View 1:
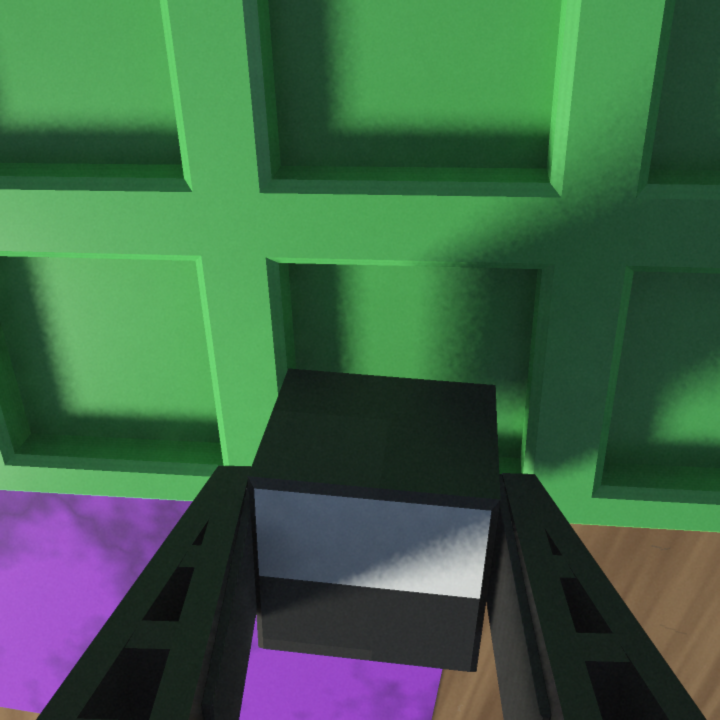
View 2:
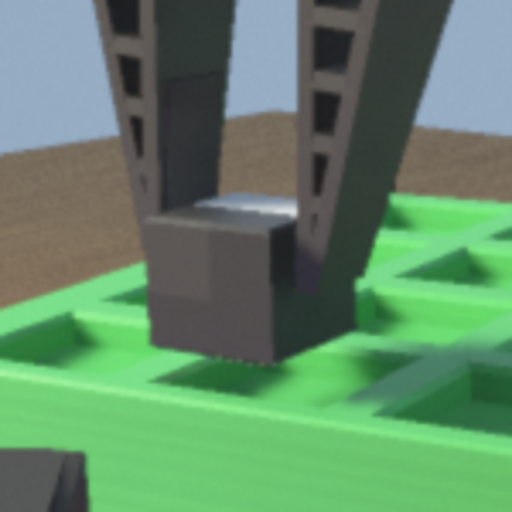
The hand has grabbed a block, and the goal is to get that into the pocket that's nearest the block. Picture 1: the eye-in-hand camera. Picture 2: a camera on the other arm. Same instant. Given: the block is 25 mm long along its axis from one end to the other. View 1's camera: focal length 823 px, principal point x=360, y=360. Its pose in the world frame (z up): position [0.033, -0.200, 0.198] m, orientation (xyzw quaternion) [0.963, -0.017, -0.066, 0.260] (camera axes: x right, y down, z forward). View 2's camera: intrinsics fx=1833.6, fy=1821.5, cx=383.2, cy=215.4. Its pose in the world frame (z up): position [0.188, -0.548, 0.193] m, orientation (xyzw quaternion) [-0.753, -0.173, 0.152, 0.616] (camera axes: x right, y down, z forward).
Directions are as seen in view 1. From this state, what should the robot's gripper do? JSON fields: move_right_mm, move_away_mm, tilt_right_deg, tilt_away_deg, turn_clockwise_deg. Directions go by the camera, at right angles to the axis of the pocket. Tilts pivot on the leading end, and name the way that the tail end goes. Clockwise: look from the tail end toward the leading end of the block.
{"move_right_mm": 1.3, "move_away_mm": -8.0, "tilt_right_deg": 0, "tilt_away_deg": 0, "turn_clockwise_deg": -3}
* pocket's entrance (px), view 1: x=406, y=383
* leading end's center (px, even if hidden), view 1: x=387, y=455
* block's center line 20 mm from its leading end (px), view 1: x=372, y=557
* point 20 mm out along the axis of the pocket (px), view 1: x=395, y=470
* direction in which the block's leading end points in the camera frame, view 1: [0.12, -0.50, 0.86]
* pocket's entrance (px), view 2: x=288, y=368
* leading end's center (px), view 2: x=254, y=341
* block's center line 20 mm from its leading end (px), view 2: x=251, y=234
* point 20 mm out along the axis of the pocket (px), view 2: x=285, y=264
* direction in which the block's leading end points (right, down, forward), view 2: [0.02, 0.98, 0.19]
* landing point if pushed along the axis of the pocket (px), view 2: x=255, y=377
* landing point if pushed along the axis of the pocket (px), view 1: x=391, y=427
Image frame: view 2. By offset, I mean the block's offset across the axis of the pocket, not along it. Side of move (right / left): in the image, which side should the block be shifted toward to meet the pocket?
Right
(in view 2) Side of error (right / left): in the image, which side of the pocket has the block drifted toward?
Left
